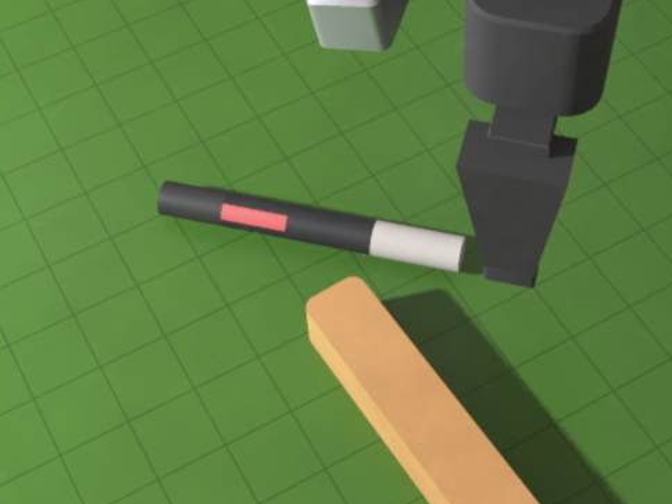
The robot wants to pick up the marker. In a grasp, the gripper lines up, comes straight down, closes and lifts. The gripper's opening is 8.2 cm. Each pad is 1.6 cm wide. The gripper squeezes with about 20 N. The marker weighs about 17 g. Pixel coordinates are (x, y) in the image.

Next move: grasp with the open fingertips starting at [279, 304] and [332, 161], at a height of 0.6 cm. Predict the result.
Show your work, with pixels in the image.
Way in: clear.
The fingers overlap it by 1.0 cm from their tips.
Width at the pads: 1.5 cm
Once gripped, the pads press on it head-on.
Weight: about 17 g
Center of mass: [310, 225], 0.2 cm horizontally from the middle of where it's gripped
The pads can hold that.
Answer: It's held firmly, and lifts cleanly.
